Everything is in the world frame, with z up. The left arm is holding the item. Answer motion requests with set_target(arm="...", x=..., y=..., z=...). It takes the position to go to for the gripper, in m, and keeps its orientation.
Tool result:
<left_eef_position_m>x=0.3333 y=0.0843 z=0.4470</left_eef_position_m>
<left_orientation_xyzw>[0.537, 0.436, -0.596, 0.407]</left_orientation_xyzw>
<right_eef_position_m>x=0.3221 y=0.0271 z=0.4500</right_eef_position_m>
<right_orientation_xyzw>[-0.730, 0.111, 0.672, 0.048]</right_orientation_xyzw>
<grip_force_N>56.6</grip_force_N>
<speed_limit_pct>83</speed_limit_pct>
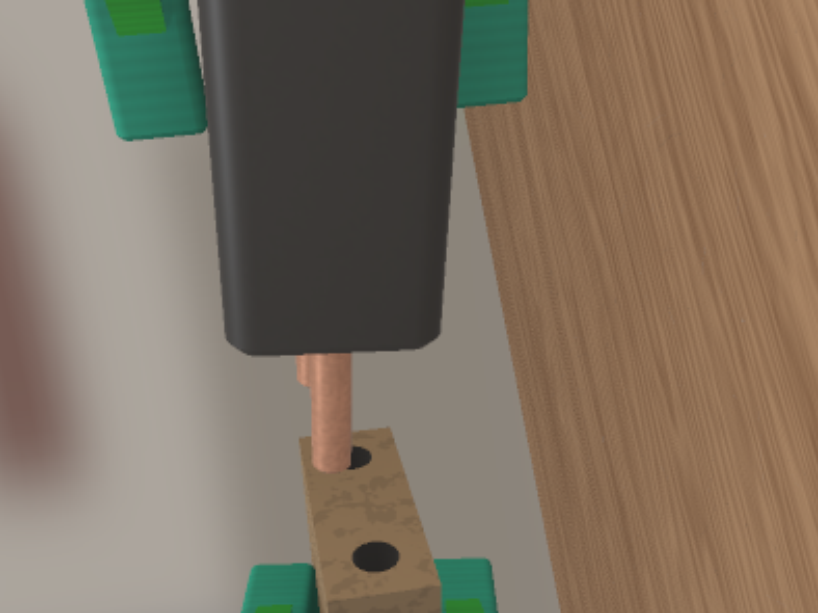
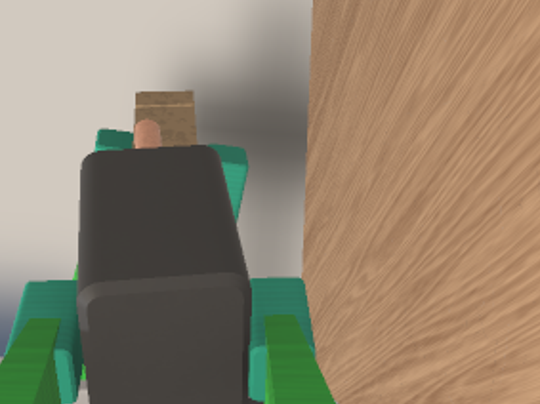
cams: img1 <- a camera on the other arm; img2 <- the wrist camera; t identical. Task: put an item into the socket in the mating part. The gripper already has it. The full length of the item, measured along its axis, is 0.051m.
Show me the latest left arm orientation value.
[0.537, 0.436, -0.596, 0.407]
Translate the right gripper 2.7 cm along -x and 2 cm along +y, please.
set_target(arm="right", x=0.2951, y=0.0471, z=0.4500)
